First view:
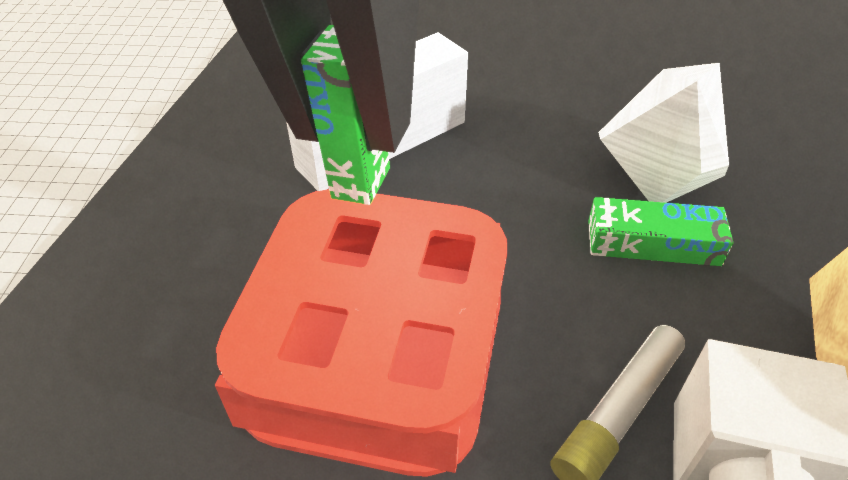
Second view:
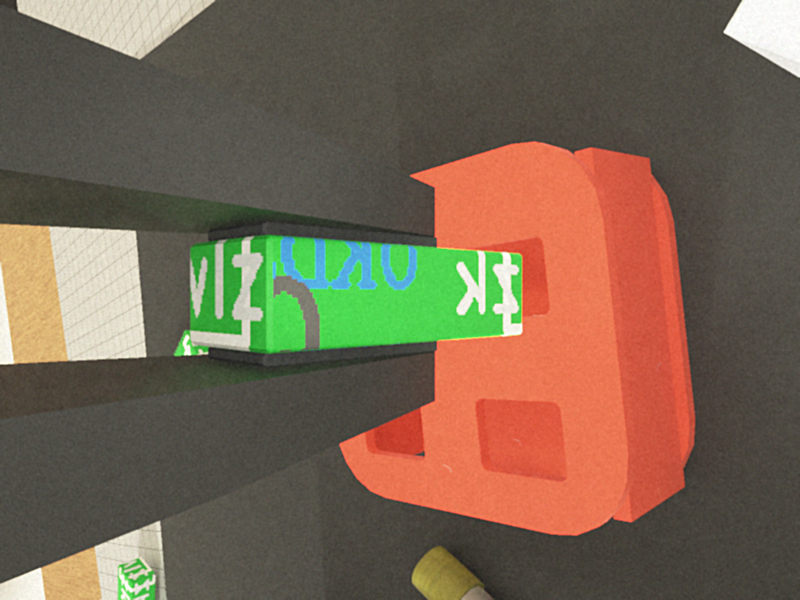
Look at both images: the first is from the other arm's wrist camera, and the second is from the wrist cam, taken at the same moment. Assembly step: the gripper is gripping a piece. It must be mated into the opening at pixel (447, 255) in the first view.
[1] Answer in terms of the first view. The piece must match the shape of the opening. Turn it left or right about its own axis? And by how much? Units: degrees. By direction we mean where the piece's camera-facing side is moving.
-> right, 5 degrees
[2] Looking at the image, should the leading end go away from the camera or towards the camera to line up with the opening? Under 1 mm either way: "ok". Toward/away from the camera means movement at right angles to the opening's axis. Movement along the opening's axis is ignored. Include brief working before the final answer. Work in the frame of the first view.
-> The first view: leading end at (361,183), opening at (447,255)
The second view: leading end at (478,294), opening at (518,438)
Let g be the gap along the axis, d the offset away from the first view's camera, and s the offset to the right in the first view
s ≈ -22.7 mm
In the first view it looks 18.8 mm out along the axis: 0.67 g + 0.74 d + 0.07 s = 18.8
In the second view it looks -2.3 mm out along the axis: 0.63 g - 0.77 d + 0.07 s = -2.3
Solving: g = 15.4 mm, d = 13.6 mm
=> towards
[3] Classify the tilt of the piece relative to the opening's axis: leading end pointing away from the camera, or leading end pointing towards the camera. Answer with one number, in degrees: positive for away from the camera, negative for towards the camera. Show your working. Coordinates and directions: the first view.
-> Leading end at (361,183)
30 mm back along its center line: (344,86)
If it were straight, that would be at (351,88)
The difference has a component of 2.3 px away from the camera
At about 2.42 px/mm, that's 2.3 / 2.42 = 1.0 mm
Its rear end leans asin(1.0 / 30) = 2° that way, so its leading end points towards the camera
=> -2
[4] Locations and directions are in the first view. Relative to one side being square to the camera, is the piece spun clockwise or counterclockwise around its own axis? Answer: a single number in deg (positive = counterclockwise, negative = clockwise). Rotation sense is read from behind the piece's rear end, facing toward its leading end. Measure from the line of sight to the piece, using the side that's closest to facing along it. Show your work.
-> Across its leading end, its midline runs from (343,180) to (379,186)
Square to the camera, that would run from (341,186) to (380,180)
So it's rolled about 27° clockwise
=> -27
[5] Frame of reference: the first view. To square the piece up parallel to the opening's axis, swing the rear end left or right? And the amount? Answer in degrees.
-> right, 3 degrees
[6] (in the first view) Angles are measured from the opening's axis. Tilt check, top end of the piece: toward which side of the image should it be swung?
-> Right
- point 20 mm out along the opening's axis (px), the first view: (449,202)
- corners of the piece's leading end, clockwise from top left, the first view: (353,163), (388,168), (369,205), (332,198)
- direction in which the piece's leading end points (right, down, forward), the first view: [0.06, 0.70, 0.71]
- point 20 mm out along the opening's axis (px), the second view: (440,467)
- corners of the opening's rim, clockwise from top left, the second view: (474,398), (559,402), (568,483), (481,470)
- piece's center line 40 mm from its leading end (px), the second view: (237,294)
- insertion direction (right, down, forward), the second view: [0.72, -0.06, 0.69]
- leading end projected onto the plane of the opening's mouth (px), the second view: (537,288)
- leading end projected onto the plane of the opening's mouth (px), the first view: (365,223)
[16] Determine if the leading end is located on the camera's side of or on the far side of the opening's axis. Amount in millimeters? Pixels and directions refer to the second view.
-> camera's side, 11.9 mm
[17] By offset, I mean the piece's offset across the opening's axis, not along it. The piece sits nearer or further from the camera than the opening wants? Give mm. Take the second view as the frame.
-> Nearer, 11.9 mm.
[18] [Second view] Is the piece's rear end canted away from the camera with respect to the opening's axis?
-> no
